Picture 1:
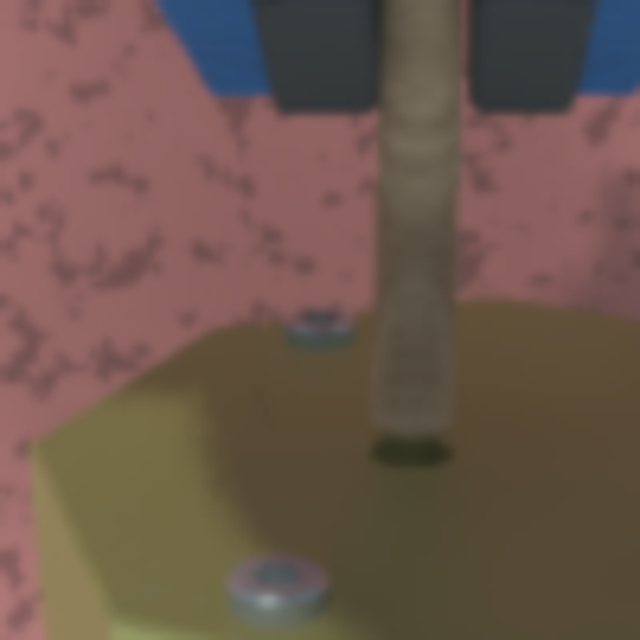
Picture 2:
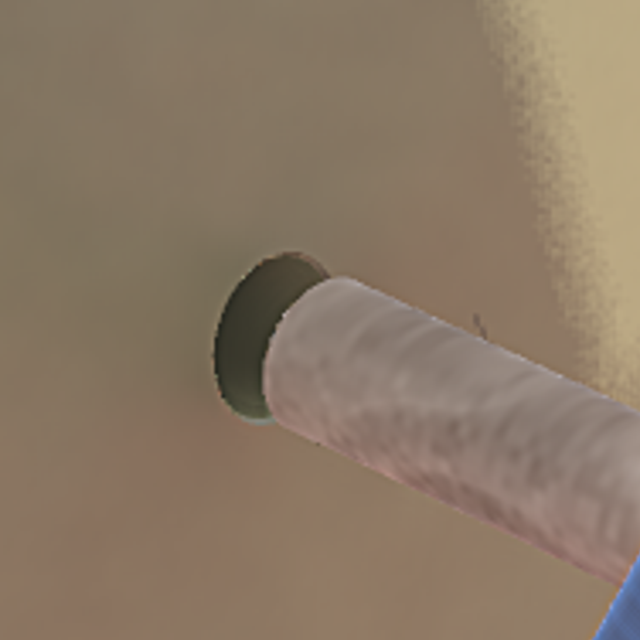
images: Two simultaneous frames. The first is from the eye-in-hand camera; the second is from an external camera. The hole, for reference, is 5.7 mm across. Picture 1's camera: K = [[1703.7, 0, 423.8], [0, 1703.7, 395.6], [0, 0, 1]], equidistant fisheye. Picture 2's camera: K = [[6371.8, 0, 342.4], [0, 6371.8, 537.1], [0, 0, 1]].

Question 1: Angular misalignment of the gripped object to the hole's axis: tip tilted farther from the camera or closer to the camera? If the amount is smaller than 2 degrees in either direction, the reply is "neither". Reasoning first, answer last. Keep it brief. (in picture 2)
Tip at x=310, y=349
10 mm back along its center line: x=528, y=451
If it were straight, that would be at x=526, y=419
The difference has a component of 13.4 px farther from the camera
At about 19.37 px/mm, that's 13.4 / 19.37 = 0.7 mm
Its back end leans asin(0.7 / 10) = 4° that way, so its tip points closer to the camera
Answer: closer
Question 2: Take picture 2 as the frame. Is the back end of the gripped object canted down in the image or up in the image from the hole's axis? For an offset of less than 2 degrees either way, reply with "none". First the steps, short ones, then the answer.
Tip at x=310, y=349
10 mm back along its center line: x=528, y=451
If it were straight, that would be at x=526, y=419
The difference has a component of 30.3 px down in the image
At about 30.39 px/mm, that's 30.3 / 30.39 = 1.0 mm
Its back end leans asin(1.0 / 10) = 6° that way, so its tip points up in the image
Answer: down
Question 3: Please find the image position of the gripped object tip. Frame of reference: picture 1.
x=411, y=428
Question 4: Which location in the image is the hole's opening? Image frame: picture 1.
x=410, y=450
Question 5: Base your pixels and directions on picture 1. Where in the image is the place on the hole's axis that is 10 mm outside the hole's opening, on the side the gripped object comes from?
x=414, y=312
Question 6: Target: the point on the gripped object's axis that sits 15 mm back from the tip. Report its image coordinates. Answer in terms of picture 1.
x=417, y=209
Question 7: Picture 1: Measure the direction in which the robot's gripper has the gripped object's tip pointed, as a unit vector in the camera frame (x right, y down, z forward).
[-0.02, 0.96, 0.26]
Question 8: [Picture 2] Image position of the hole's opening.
x=276, y=338
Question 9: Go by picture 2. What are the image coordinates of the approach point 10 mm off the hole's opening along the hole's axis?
x=490, y=408
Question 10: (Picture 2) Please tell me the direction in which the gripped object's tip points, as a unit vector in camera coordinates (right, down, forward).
[-0.72, -0.36, 0.59]
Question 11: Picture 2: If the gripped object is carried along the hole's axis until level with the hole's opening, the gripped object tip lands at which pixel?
x=276, y=338
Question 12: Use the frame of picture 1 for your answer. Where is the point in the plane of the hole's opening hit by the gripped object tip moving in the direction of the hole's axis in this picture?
x=411, y=450
